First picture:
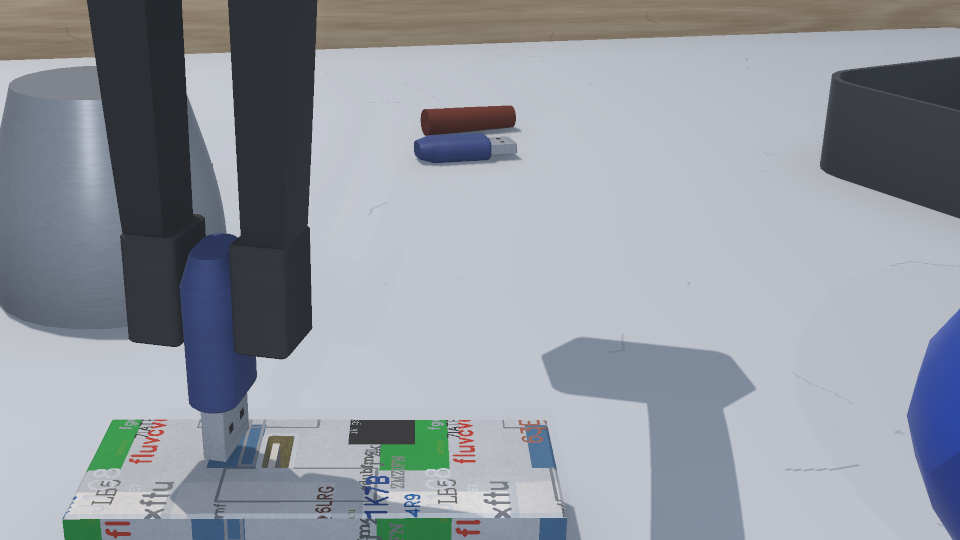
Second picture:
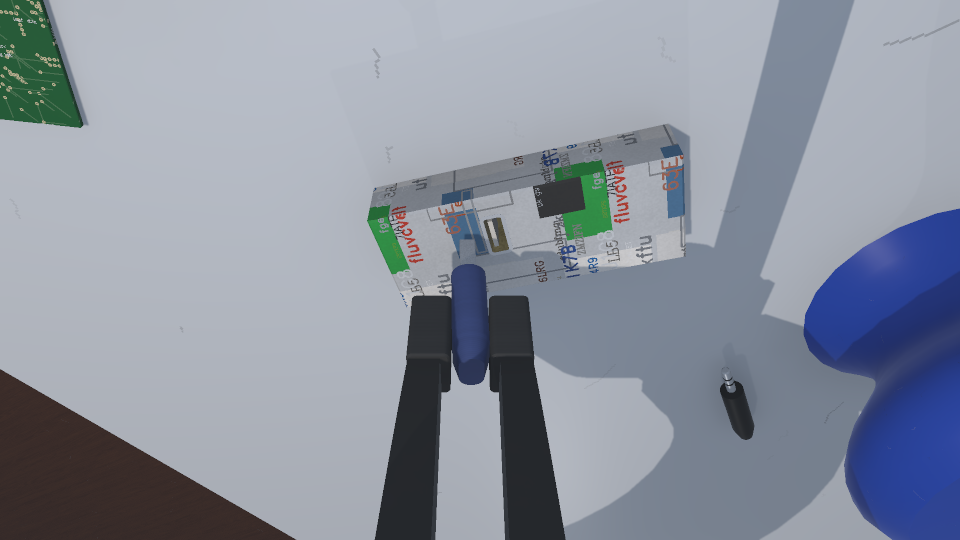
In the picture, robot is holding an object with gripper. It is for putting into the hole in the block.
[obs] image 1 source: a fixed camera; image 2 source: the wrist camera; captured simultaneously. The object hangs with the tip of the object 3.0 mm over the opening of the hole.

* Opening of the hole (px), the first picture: (278, 451)
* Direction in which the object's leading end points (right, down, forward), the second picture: [-0.03, -0.73, 0.68]
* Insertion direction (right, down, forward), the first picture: [-0.03, 0.93, 0.36]
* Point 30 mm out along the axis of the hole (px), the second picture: (500, 307)
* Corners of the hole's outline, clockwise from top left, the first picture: (268, 435), (294, 435), (288, 468), (261, 468)

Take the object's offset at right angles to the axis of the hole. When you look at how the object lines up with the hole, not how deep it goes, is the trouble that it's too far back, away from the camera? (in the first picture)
No

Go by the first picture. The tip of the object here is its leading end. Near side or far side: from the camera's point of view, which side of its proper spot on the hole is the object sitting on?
Near side
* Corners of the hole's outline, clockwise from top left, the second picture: (482, 220), (500, 216), (509, 249), (492, 252)
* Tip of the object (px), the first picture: (227, 443)
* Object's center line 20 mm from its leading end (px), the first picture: (221, 353)
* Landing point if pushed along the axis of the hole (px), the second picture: (467, 247)

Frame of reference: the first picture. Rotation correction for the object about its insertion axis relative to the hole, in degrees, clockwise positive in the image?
-14

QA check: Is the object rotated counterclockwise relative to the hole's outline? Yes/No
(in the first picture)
No
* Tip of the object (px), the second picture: (467, 253)
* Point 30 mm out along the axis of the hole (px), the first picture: (273, 310)

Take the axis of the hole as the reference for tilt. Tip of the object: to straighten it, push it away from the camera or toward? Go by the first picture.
Toward

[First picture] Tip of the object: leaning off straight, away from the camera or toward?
Away
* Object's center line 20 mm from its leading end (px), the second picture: (469, 305)
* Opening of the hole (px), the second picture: (496, 235)
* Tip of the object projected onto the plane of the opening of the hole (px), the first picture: (227, 457)

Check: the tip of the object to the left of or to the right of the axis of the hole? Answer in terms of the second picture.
Left

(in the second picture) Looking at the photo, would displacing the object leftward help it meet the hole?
No
